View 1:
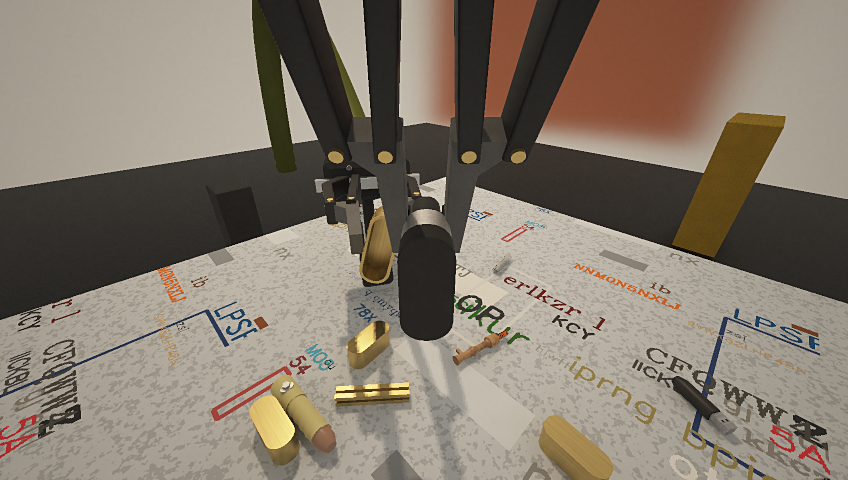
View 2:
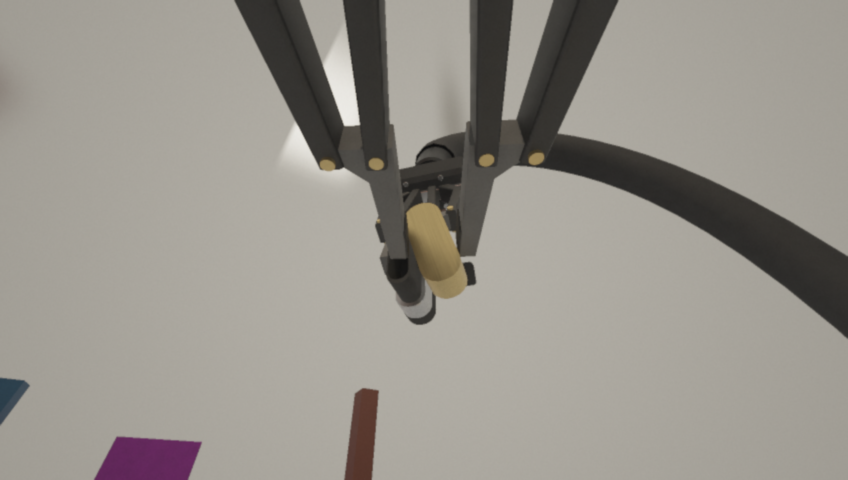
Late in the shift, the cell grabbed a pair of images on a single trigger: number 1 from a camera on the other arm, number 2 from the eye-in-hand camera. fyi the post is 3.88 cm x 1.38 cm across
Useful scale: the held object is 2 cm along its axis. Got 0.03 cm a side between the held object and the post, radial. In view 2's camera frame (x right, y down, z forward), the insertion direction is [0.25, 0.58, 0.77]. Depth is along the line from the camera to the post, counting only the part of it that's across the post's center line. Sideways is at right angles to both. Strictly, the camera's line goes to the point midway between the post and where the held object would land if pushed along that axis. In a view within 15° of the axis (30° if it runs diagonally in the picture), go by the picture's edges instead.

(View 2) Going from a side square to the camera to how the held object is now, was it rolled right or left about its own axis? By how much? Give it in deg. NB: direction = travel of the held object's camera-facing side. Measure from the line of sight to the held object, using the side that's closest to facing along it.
left, 2 degrees

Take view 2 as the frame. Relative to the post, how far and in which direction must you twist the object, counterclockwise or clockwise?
Twist it 15° clockwise.

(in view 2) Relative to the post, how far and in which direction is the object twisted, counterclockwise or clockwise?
It's twisted 15° counterclockwise.

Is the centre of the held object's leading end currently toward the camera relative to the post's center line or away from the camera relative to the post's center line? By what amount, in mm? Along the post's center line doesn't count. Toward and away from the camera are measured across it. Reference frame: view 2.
toward, 25.7 mm

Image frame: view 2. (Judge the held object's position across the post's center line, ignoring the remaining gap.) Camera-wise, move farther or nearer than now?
Farther

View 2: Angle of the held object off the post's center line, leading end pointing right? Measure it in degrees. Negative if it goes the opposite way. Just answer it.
2

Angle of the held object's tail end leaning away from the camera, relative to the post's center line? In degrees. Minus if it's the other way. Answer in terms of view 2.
-4

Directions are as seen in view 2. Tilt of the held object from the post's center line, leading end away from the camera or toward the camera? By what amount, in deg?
away, 4 degrees

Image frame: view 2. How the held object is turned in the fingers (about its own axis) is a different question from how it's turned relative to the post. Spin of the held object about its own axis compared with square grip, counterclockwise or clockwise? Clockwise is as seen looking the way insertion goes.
counterclockwise
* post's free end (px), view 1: (425, 233)
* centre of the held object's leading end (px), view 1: (379, 251)
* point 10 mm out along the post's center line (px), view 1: (425, 225)
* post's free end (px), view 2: (398, 253)
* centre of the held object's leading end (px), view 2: (439, 259)
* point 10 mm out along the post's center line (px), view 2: (393, 243)
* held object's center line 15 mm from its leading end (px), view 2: (432, 244)
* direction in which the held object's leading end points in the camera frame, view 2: [0.25, 0.52, 0.82]
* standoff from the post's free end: 13.2 mm
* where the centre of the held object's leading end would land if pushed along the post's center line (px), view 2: (444, 273)
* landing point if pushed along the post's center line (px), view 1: (376, 262)

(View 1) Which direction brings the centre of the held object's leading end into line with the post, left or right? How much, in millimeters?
right, 23.2 mm

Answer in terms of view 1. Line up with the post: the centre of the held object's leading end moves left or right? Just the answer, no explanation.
right

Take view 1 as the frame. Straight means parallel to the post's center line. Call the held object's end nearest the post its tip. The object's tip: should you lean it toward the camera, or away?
away
